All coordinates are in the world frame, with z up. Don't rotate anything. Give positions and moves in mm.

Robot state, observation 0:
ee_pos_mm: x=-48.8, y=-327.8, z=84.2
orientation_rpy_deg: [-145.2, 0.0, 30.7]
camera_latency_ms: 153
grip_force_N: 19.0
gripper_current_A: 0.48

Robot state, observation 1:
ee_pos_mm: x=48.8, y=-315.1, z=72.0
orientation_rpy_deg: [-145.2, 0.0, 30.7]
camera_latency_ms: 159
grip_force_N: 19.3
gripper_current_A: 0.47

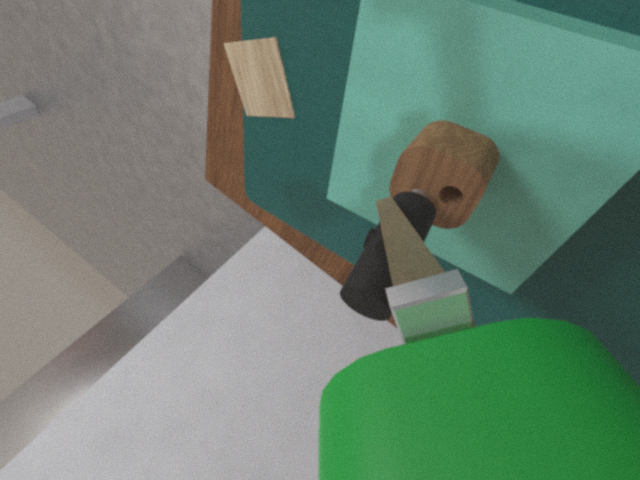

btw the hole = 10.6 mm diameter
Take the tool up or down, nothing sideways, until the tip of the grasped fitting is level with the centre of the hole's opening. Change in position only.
x=0.0, y=0.0, z=-1.2

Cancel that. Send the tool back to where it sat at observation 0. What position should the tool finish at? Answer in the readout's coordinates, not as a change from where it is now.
x=-48.8, y=-327.8, z=84.2

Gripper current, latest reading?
0.47 A
